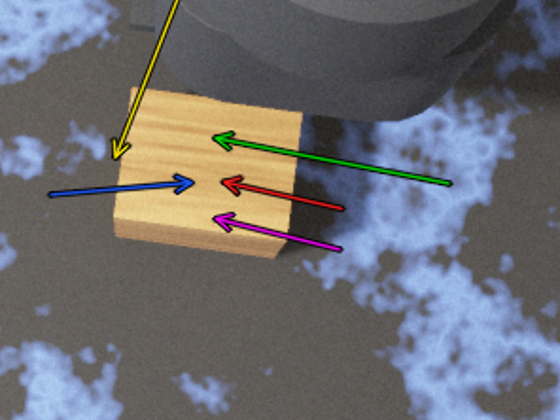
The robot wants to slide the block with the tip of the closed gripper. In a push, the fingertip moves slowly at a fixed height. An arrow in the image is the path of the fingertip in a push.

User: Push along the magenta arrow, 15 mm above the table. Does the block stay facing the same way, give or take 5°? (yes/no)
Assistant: no

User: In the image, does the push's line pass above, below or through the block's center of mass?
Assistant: Below it

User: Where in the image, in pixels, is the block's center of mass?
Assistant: (205, 175)

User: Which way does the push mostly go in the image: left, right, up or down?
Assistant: left
